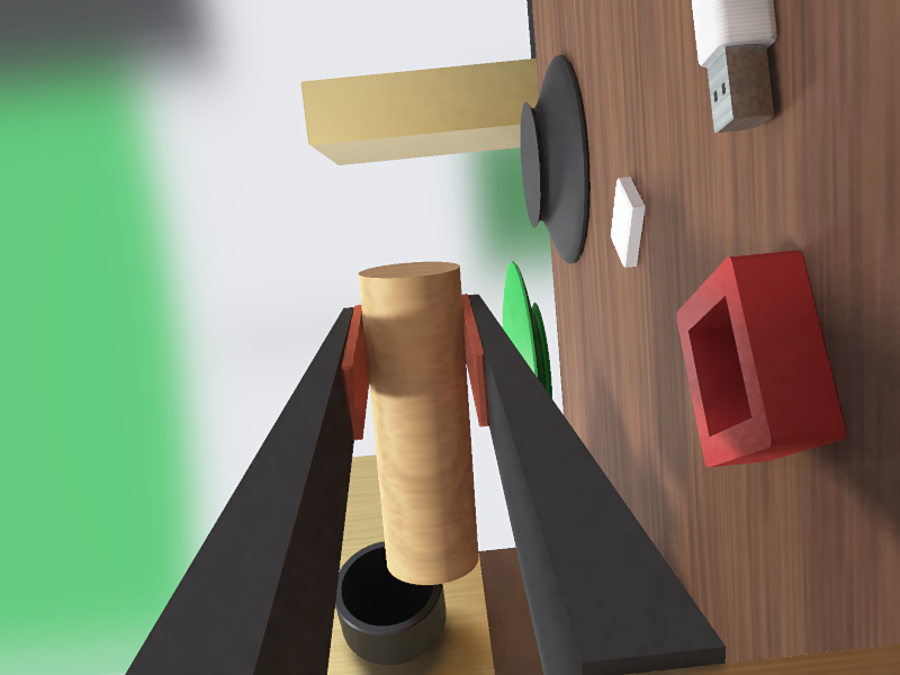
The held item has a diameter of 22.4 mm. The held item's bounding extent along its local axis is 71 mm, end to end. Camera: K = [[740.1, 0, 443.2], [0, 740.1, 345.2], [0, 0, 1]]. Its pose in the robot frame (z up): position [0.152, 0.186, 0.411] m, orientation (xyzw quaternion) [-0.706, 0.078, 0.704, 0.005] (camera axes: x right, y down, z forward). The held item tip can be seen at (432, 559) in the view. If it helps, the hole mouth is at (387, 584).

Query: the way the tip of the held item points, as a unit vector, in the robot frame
[-0.36, -0.93, 0.03]
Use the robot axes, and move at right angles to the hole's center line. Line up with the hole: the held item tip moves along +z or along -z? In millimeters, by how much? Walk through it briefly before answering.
Move right ≈ -12.1 mm, along [-0.08, 0.07, -0.99]
Move to the far side ≈ 1.8 mm, along [-0.72, 0.69, 0.11]
z: -12.1 × -0.99 + 1.8 × 0.11 = 12.2 mm
Final answer: +z, 12.2 mm
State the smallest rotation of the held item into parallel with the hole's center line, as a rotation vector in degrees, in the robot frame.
[1, -1, -23]
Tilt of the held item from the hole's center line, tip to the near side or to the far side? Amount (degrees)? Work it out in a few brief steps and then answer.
If it were straight, the held item would be seen about 37° from end-on
It's seen about 60° from end-on
Its back end leans 60 - 37 = 23° to the far side, so its tip points to the near side
Final answer: near side, 23°
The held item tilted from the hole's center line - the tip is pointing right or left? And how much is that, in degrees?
left, 4°
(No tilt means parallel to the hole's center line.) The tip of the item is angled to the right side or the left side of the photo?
It is angled to the left side.
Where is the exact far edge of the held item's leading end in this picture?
(426, 537)
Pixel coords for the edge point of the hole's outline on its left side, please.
(341, 593)
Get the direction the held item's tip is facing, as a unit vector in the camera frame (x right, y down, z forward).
[0.07, 0.97, 0.25]
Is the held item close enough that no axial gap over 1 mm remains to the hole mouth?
no
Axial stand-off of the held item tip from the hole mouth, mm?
8.6 mm
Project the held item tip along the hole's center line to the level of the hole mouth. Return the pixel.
(435, 580)
